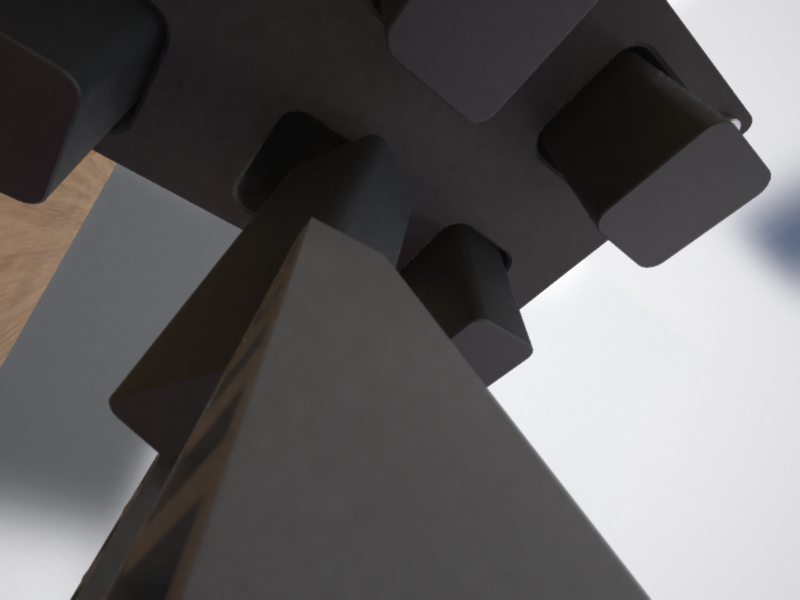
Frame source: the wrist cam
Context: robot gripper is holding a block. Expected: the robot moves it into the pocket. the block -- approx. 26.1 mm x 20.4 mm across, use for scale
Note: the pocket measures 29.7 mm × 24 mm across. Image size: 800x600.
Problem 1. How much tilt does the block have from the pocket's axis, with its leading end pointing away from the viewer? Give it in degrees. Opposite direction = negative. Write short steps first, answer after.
Leading end at (351, 189)
10 mm back along its center line: (341, 208)
If it were straight, that would be at (350, 211)
The difference has a component of 1.1 px toward the viewer
At about 3.86 px/mm, that's 1.1 / 3.86 = 0.3 mm
Its tail end leans asin(0.3 / 10) = 2° that way, so its leading end points away from the viewer
So: 2

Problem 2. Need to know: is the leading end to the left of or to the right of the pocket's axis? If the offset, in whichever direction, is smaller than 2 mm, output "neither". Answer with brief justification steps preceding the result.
Leading end at (351, 189), pocket at (302, 182)
Gap along the axis ≈ 3.3 mm
Pushed straight in, it lands at (351, 182)
Its miss has a component of 48.8 px to the right
Scale that way ≈ 4.19 px/mm
Offset = 48.8 / 4.19 = 11.6 mm
So: right

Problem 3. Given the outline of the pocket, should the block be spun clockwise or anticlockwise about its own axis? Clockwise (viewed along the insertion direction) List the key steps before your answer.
Across its leading end, its midline runs from (330, 150) to (370, 224)
Matched to the pocket, that would run from (316, 161) to (384, 215)
So it's rolled about 26° clockwise
So: anticlockwise

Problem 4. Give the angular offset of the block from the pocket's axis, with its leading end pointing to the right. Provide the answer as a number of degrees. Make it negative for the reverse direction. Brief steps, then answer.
Leading end at (351, 189)
10 mm back along its center line: (341, 208)
If it were straight, that would be at (350, 211)
The difference has a component of 9.8 px to the left
At about 4.53 px/mm, that's 9.8 / 4.53 = 2.2 mm
Its tail end leans asin(2.2 / 10) = 13° that way, so its leading end points to the right
So: 13

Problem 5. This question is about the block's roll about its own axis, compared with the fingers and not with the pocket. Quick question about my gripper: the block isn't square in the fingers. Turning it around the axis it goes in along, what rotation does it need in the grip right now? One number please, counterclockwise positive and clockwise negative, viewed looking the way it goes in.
30°

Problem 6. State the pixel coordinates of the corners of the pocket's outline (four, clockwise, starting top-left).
(290, 102), (379, 164), (312, 246), (228, 199)

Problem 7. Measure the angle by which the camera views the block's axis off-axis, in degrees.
29°

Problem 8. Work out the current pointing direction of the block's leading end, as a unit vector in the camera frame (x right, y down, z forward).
[0.15, -0.62, 0.77]

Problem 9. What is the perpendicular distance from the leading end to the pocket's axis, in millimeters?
11.8 mm
